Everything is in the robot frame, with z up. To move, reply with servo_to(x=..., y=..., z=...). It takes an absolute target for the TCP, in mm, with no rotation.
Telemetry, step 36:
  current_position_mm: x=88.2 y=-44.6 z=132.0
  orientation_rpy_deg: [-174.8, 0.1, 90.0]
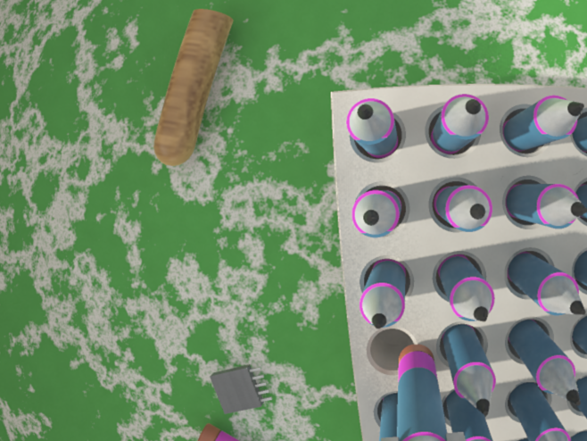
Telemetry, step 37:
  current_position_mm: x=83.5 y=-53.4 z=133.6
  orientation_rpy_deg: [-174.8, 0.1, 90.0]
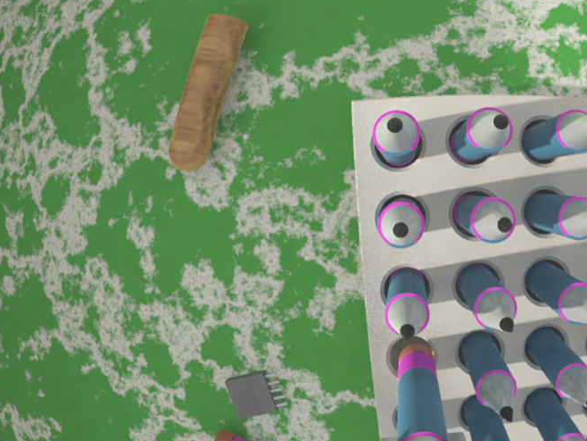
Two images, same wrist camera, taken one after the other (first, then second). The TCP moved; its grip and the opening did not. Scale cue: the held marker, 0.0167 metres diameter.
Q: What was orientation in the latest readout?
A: [-174.8, 0.1, 90.0]

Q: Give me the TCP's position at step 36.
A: x=88.2 y=-44.6 z=132.0
